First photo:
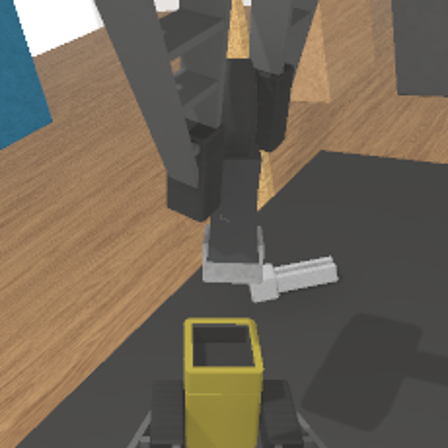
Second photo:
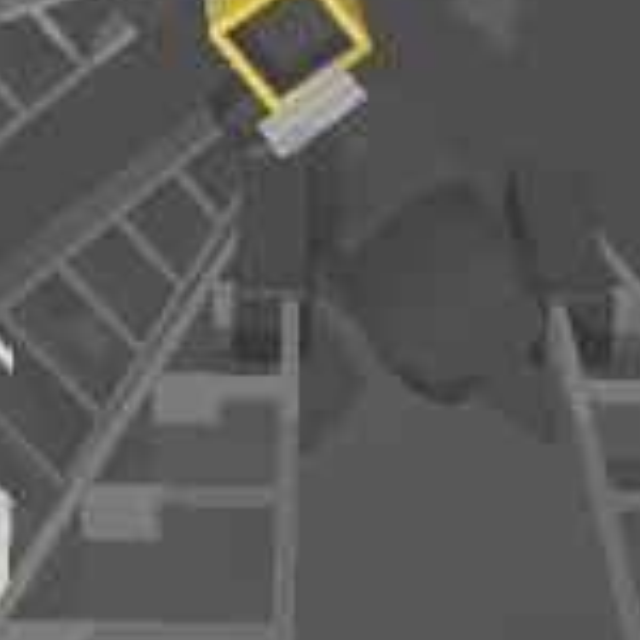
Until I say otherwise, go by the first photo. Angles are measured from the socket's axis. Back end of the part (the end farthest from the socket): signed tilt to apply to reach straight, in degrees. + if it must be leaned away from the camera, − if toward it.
-14°

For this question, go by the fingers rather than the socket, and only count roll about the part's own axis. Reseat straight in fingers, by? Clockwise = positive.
+32°

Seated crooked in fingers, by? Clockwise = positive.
-32°

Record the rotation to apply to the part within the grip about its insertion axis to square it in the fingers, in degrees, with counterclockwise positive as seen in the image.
-32°

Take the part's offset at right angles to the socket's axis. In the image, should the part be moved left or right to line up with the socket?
Left

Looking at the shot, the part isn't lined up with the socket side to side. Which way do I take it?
Left

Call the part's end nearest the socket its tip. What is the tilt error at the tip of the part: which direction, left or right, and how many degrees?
Right, 2°

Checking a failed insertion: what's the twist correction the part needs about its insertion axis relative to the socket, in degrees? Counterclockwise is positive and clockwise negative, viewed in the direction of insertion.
5°

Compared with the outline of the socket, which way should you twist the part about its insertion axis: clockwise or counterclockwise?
Twist it counterclockwise.

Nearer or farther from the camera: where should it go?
nearer

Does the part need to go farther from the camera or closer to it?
Closer to the camera, by 1.0 mm.

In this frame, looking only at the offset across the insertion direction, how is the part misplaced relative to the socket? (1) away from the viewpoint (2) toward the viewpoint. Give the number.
1
